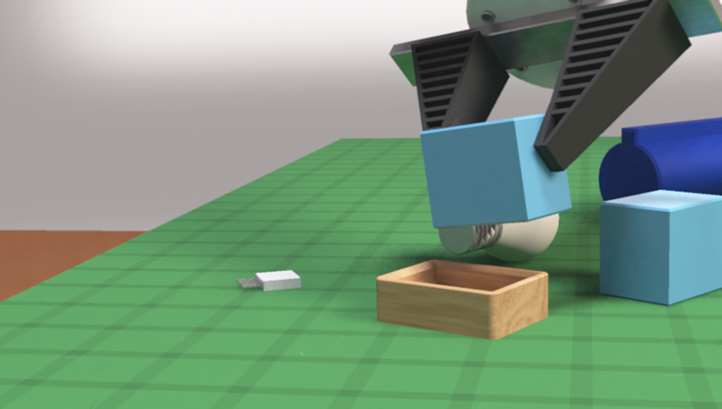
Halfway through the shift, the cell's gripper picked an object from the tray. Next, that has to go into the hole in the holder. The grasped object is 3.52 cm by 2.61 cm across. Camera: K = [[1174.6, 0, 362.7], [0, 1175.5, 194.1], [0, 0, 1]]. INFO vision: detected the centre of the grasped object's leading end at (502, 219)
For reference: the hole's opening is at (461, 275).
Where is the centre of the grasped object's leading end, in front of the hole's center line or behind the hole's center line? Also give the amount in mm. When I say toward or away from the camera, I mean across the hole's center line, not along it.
Behind, 13.0 mm

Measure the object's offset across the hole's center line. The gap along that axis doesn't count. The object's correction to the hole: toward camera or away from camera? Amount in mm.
Toward camera, 13.0 mm.

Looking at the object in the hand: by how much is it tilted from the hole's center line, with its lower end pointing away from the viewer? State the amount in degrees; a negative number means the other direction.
-5

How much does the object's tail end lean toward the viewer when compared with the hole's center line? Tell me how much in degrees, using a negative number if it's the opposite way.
-5

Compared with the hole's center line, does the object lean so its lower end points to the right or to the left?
Right

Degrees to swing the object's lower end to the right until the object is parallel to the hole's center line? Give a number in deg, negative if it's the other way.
-7

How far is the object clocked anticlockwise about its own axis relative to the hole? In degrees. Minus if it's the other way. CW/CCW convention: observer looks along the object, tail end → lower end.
-3

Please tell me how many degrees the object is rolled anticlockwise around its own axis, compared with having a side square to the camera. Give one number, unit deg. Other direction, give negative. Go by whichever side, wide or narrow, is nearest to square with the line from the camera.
-34

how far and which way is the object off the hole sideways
12.7 mm right

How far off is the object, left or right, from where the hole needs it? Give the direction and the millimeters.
12.7 mm right

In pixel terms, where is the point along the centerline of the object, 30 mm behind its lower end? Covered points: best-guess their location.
(489, 125)

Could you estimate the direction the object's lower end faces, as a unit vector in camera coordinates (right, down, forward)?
[0.14, 0.99, 0.05]

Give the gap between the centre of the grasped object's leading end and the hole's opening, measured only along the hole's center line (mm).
14.9 mm

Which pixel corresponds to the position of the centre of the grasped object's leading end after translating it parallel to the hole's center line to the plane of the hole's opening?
(502, 266)

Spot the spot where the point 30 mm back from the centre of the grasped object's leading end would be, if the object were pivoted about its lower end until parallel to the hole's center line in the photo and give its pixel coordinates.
(501, 124)

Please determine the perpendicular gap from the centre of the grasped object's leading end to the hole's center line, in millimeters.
18.2 mm

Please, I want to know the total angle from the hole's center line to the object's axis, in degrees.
9 deg
